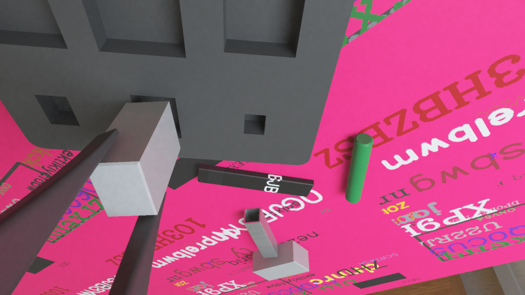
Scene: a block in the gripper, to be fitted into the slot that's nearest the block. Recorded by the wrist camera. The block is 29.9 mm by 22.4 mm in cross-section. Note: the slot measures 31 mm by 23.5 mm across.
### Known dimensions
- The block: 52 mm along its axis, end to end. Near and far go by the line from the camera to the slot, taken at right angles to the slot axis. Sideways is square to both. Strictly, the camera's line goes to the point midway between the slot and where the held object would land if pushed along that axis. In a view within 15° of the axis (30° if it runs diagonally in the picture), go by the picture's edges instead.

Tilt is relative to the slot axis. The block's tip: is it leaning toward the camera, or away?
away
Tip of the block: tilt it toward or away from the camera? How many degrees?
Toward, 13°
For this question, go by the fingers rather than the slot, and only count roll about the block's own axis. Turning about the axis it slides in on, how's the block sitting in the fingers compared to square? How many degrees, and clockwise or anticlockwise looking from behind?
19 degrees clockwise
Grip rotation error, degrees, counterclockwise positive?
-19°
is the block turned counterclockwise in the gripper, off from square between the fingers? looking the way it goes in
no
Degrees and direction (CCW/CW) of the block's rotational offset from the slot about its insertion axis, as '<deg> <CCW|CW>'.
7 CCW
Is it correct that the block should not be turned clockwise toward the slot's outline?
No
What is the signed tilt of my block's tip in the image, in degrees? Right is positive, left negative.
4°
